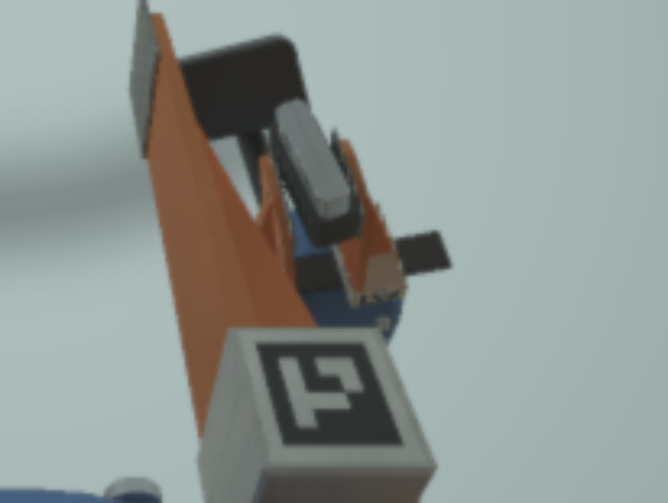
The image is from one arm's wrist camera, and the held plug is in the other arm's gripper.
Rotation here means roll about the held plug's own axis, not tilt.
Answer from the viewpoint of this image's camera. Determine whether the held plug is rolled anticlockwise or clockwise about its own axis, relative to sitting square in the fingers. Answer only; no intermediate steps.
Anticlockwise

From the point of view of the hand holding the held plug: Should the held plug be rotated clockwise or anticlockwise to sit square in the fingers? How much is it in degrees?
Anticlockwise, 8°

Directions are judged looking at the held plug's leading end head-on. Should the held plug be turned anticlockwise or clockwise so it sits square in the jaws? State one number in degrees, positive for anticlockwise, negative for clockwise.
-8
